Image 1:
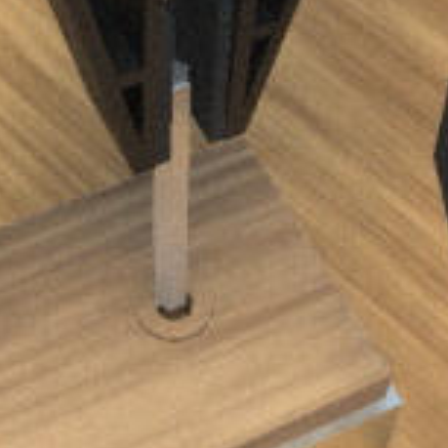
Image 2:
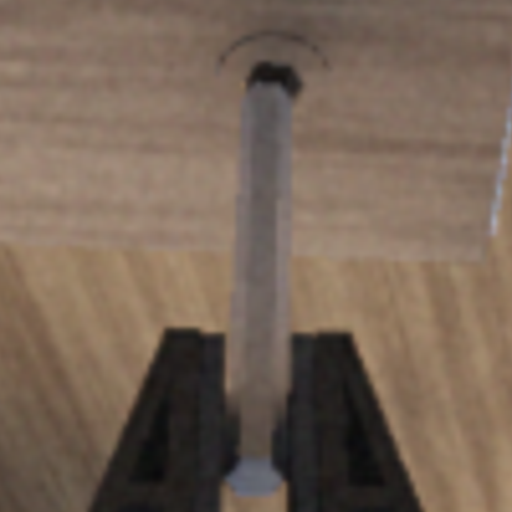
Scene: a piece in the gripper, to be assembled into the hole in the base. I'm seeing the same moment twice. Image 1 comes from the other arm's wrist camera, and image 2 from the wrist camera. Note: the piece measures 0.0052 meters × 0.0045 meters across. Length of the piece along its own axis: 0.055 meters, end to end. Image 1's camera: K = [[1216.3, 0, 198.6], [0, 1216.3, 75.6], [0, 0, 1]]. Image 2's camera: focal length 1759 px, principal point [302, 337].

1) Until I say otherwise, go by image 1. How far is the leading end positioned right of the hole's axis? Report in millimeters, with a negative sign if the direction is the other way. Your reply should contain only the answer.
-0.5
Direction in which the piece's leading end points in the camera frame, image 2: [0.00, -0.66, 0.75]
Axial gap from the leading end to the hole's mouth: 2.5 mm
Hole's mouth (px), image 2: [273, 86]
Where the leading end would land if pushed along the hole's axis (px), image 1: [170, 304]
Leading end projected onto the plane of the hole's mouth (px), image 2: [267, 87]
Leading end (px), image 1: [170, 296]
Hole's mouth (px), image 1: [174, 302]
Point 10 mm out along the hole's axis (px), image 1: [174, 269]
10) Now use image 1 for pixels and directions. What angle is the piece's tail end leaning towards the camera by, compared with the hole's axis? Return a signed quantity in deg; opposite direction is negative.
1
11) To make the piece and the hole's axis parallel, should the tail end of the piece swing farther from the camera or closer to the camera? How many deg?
1 degree farther
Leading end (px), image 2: [267, 100]
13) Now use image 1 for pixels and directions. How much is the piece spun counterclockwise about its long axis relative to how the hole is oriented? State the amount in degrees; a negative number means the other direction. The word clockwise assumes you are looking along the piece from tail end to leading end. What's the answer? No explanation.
1
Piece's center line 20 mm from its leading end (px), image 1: [171, 227]
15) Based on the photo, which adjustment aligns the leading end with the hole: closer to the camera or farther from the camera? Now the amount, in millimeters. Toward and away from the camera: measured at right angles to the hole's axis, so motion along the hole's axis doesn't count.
0.3 mm farther
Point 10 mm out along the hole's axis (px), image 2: [272, 141]
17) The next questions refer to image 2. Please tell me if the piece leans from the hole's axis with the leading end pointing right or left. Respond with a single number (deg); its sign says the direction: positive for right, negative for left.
1
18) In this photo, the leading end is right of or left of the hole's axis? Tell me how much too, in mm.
0.6 mm left
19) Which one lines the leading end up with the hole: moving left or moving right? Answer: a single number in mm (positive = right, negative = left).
0.6
